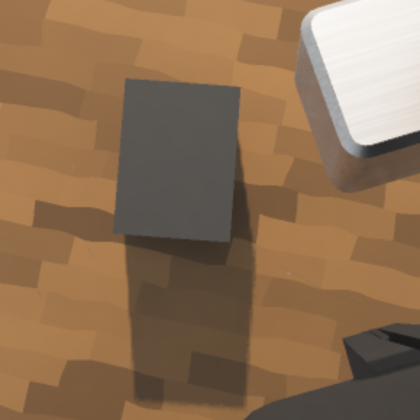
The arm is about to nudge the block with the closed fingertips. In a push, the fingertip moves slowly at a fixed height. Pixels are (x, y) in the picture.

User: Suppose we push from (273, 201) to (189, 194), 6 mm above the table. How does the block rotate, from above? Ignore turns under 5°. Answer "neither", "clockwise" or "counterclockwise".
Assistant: clockwise

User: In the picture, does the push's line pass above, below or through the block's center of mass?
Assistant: Below it

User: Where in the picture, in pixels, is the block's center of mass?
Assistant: (178, 164)

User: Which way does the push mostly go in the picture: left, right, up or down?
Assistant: left
